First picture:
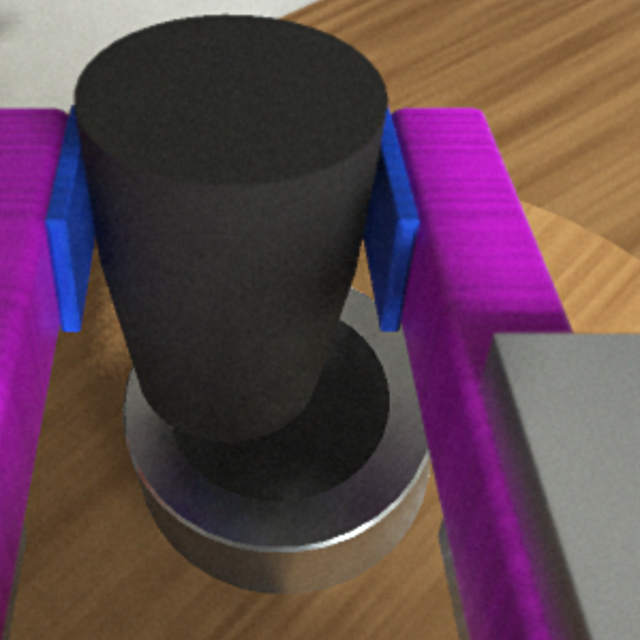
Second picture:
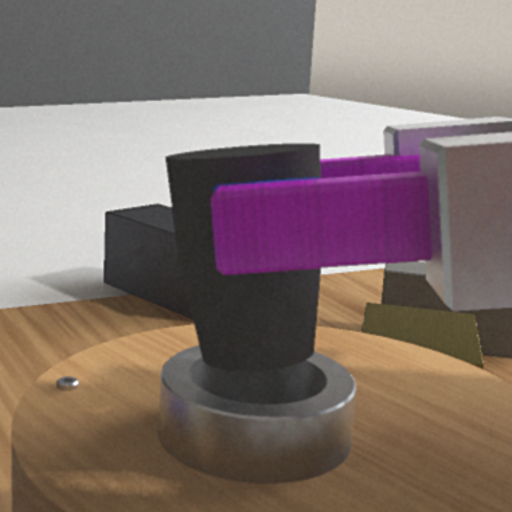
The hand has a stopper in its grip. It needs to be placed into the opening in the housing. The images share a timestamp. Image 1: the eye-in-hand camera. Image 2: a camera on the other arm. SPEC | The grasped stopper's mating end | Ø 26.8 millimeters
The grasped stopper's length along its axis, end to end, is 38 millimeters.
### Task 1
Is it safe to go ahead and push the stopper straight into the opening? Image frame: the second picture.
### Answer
Not yet. Swing the stopper's upper end 8° to the right and 5° nearer to the camera, pivoting on its bottom. Move the stopper 5.5 mm further from the camera. Then slide it straight in.
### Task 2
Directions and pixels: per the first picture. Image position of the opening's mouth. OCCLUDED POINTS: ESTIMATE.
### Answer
x=277, y=393
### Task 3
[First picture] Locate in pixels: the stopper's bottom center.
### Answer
x=227, y=365
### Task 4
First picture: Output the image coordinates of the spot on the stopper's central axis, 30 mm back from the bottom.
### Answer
x=229, y=161
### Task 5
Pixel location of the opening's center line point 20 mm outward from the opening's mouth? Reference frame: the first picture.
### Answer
x=268, y=295
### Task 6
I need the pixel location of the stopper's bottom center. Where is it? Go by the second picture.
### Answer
x=258, y=354
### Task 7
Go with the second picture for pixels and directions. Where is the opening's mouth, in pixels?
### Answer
x=258, y=374
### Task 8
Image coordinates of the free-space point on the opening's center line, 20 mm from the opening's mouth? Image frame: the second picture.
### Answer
x=264, y=276
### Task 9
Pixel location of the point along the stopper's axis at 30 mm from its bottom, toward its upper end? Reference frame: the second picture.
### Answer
x=245, y=195
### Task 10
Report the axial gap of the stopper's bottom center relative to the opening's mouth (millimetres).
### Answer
6.5 mm
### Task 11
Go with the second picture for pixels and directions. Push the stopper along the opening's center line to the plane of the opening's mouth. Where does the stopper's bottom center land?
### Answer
x=256, y=386
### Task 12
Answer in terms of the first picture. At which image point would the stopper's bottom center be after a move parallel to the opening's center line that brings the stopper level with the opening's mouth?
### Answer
x=231, y=394
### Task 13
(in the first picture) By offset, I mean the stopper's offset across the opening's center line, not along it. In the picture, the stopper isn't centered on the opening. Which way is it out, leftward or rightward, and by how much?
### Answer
Leftward, 5.5 mm
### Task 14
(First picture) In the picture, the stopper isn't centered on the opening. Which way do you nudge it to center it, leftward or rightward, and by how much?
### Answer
Rightward, 5.5 mm
